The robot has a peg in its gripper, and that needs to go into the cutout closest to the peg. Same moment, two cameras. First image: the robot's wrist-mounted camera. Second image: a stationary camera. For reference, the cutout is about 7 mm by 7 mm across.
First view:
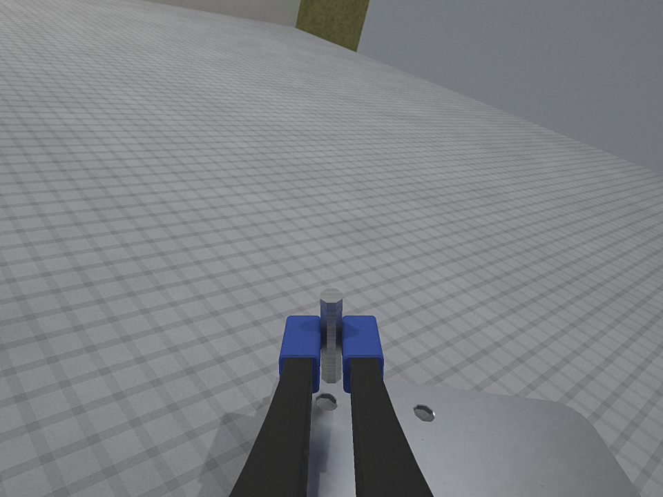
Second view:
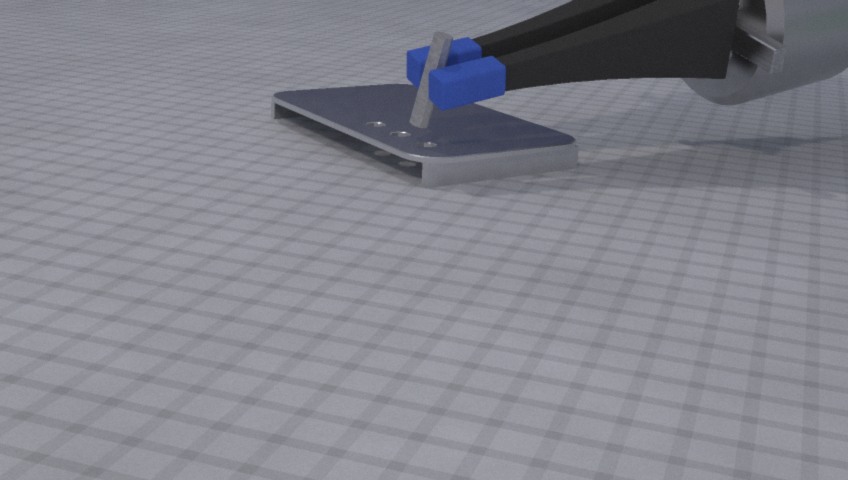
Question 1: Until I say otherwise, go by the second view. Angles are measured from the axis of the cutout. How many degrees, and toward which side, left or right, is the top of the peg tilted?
12 degrees, right

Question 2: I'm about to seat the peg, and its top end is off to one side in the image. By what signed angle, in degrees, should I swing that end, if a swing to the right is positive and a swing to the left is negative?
-12°

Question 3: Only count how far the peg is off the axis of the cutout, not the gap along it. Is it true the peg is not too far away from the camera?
Yes

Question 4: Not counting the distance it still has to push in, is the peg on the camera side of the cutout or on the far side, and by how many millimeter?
On the camera side, 2.3 mm.

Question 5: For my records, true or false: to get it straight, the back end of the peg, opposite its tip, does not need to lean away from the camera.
False

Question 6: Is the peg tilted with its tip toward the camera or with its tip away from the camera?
It's tilted 9° with its tip away from the camera.

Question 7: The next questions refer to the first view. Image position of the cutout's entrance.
[326, 401]

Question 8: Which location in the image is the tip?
[331, 375]

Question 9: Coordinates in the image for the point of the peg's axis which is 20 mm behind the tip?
[331, 331]

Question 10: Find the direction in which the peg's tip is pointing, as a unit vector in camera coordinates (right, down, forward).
[0.00, 0.83, 0.56]

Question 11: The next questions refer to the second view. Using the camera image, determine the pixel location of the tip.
[418, 123]

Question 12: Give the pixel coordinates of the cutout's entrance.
[426, 144]

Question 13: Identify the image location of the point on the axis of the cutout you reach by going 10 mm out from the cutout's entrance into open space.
[427, 117]

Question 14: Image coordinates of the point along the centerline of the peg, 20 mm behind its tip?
[433, 73]

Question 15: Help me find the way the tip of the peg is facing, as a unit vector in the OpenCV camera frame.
[-0.26, 0.85, 0.45]

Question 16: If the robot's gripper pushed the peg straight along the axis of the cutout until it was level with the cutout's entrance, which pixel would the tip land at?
[417, 145]

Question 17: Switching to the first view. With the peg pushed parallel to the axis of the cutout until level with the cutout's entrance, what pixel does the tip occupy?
[325, 392]

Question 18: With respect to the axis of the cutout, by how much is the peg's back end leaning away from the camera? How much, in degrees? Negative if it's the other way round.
-9

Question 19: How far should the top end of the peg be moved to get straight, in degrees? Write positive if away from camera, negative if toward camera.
+9°
